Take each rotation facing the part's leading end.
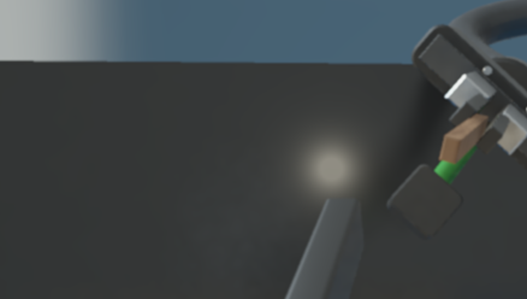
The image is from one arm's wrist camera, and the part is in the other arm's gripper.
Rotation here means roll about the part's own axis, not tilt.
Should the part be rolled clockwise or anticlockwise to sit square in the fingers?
Clockwise
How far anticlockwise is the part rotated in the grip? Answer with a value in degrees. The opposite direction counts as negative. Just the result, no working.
28.5
